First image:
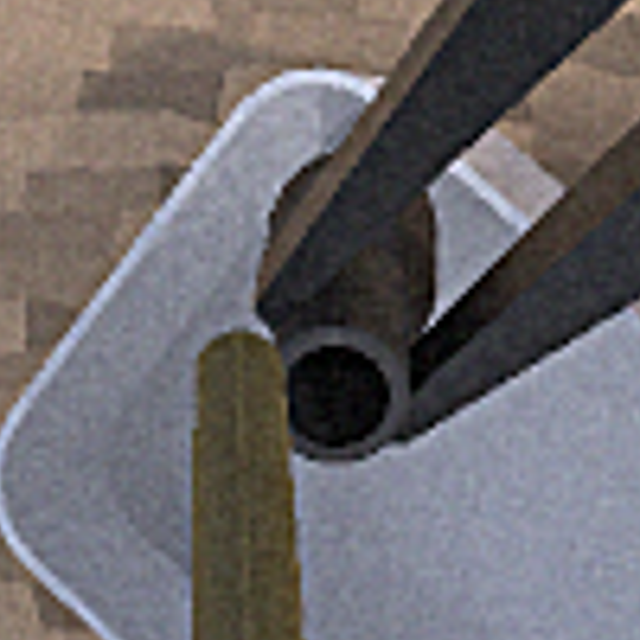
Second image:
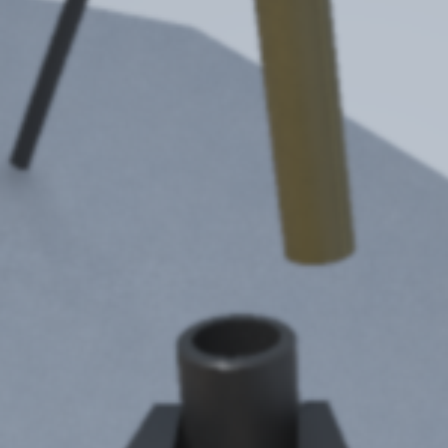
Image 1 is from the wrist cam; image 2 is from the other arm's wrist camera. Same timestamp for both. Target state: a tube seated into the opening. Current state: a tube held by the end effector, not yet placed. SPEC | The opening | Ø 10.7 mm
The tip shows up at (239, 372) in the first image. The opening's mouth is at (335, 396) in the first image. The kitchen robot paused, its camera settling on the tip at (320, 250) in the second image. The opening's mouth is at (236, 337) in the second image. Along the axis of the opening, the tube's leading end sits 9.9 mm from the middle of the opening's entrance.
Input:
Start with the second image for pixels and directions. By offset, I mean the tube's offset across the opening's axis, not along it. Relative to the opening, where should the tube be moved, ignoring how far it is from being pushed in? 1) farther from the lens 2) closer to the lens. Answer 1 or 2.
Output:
2
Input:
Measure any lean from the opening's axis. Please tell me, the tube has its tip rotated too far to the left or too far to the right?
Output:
Too far to the right.
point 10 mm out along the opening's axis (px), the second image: (231, 259)
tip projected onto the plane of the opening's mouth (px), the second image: (322, 328)
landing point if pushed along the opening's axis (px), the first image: (246, 340)
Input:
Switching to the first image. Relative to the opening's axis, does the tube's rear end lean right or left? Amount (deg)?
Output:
right, 5°
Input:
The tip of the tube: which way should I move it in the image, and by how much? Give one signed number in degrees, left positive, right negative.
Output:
-5°
